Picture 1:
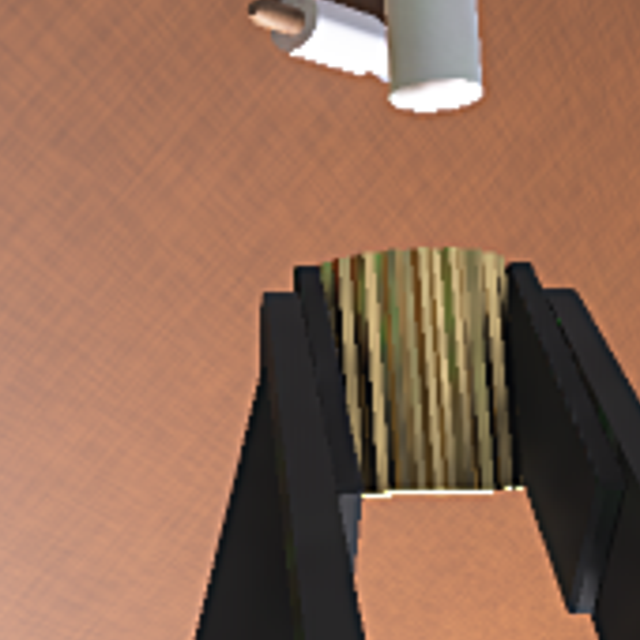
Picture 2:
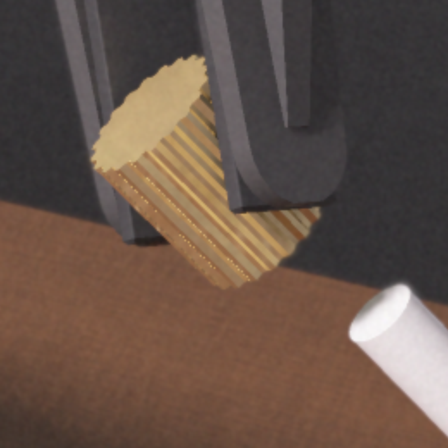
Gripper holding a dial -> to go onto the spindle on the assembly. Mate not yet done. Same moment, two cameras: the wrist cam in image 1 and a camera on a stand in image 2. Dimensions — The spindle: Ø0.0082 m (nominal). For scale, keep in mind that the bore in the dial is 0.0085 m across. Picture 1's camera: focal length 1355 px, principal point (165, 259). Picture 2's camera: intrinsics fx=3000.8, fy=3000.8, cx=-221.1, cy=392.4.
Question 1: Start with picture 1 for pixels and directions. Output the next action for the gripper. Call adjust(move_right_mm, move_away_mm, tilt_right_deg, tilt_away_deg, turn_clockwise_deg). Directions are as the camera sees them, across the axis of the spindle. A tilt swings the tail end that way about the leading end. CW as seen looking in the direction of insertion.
adjust(3.4, -0.1, 0, -1, 0)
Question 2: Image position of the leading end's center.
(407, 266)
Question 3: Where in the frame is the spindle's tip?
(436, 95)
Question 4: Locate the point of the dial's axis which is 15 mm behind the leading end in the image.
(419, 437)
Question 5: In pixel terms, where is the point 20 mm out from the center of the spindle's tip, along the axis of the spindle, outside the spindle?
(450, 315)
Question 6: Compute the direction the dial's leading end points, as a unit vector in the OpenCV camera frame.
[-0.03, -0.98, 0.19]
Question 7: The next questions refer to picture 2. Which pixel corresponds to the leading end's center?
(267, 231)
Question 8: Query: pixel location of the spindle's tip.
(379, 313)
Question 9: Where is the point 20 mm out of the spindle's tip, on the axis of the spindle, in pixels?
(262, 193)
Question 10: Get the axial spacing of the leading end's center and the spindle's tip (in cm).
1.54 cm
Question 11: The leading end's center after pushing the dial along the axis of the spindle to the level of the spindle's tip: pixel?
(356, 322)
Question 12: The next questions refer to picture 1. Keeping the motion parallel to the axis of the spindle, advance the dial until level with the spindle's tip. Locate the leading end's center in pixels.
(397, 98)
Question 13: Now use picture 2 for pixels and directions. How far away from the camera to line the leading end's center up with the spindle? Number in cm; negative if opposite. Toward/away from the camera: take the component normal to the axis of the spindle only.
-0.22
